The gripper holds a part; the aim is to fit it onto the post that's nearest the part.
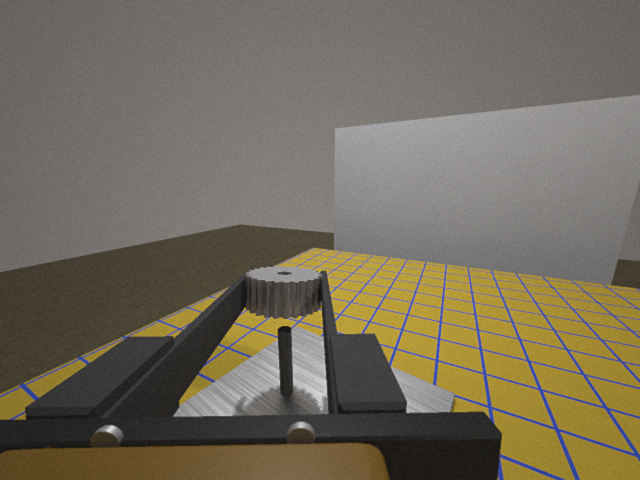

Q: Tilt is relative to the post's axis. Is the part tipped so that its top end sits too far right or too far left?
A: right

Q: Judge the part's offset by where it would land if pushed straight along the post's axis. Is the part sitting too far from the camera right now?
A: Yes

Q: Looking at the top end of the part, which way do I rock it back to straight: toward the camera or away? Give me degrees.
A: Toward the camera, 8°

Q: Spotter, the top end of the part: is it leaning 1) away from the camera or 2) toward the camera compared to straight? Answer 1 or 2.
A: 1
